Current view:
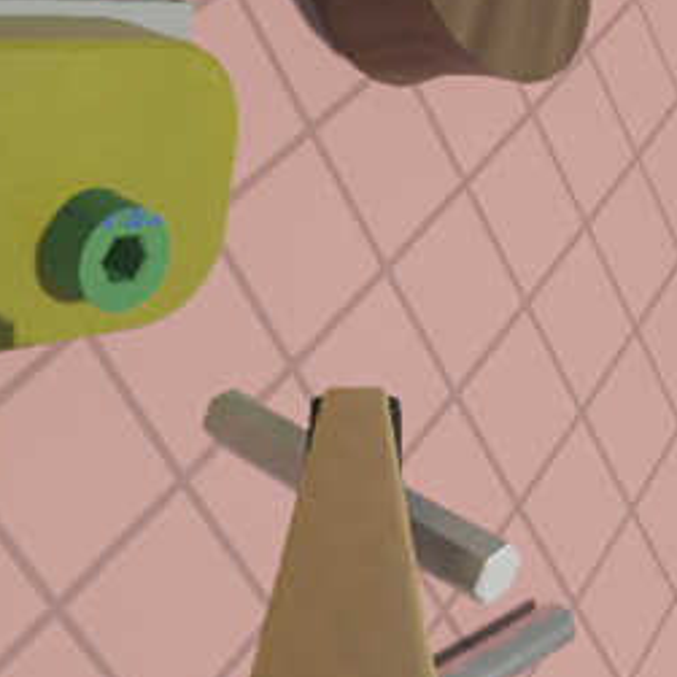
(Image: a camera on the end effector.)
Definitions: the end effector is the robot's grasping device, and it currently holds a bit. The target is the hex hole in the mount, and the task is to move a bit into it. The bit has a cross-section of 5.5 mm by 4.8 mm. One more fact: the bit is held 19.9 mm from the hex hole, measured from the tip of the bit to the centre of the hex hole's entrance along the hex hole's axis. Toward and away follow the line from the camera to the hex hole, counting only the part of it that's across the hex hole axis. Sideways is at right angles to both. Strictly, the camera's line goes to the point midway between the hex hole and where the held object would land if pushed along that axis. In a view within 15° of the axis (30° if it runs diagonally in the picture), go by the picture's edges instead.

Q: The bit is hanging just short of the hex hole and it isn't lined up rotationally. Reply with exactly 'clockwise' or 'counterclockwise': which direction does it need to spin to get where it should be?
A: clockwise
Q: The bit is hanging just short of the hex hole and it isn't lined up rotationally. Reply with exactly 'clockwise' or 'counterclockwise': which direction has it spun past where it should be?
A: counterclockwise
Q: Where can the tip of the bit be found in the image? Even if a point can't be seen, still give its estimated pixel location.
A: (222, 413)
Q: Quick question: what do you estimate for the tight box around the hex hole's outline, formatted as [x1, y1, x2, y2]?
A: [104, 236, 147, 284]
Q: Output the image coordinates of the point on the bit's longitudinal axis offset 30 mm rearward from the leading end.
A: (474, 562)
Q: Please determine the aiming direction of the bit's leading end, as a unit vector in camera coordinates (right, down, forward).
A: [-0.73, -0.20, 0.65]
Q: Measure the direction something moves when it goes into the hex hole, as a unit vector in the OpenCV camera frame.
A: [-0.73, -0.20, 0.65]
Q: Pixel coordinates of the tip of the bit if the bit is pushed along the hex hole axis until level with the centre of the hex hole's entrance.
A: (97, 333)
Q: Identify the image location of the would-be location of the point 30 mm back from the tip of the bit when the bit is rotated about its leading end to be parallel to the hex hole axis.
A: (475, 562)
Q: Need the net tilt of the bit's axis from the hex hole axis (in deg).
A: 0°
